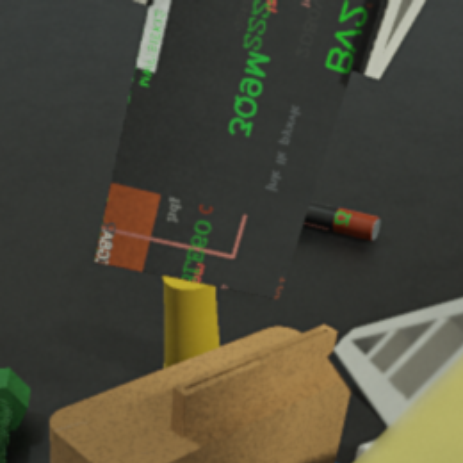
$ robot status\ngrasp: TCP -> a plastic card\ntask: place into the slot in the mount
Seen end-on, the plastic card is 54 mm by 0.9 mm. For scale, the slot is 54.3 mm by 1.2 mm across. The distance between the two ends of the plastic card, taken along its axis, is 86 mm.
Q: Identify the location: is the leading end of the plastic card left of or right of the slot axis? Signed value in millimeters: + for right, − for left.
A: -21.4
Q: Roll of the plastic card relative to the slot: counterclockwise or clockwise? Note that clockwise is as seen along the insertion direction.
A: Clockwise
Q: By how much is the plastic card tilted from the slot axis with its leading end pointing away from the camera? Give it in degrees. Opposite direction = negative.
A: -12
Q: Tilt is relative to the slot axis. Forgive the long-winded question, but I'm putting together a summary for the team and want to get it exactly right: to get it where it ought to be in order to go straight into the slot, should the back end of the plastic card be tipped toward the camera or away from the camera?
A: Toward
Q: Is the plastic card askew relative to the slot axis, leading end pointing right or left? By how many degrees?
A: 10° left
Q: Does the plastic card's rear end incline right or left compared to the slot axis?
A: Right
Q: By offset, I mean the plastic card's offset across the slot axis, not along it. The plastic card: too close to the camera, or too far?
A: Too far
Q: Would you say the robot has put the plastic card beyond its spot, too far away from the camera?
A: Yes
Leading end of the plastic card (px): (189, 281)
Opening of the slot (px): (260, 357)
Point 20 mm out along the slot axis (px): (269, 290)
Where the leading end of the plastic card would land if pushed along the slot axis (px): (186, 321)
